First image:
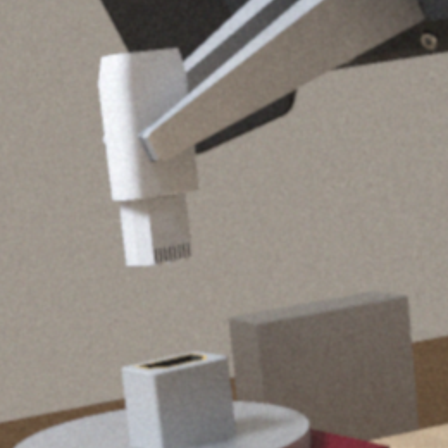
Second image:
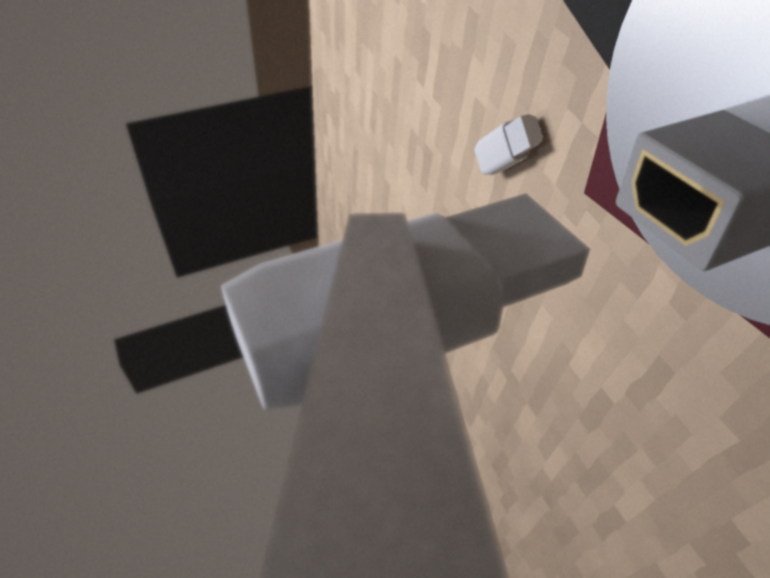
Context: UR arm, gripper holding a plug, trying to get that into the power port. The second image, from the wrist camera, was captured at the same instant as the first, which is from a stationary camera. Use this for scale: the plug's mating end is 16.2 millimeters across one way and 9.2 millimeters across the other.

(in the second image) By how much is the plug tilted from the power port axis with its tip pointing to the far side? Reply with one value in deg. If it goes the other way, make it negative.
0
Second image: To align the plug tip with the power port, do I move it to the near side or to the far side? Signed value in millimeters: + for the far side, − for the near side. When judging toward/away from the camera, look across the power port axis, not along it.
0
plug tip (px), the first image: (163, 261)
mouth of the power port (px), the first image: (174, 361)
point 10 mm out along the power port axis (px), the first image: (170, 323)
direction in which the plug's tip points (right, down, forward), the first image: [0.13, 0.98, 0.18]
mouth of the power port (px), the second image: (670, 201)
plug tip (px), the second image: (551, 241)
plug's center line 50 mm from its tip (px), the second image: (255, 341)
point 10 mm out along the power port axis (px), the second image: (626, 215)
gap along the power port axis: 26 mm
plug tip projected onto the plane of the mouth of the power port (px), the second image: (671, 201)
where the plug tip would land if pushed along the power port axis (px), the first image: (175, 361)
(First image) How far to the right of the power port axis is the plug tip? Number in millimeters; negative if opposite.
0
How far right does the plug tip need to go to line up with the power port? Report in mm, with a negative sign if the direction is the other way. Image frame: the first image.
0
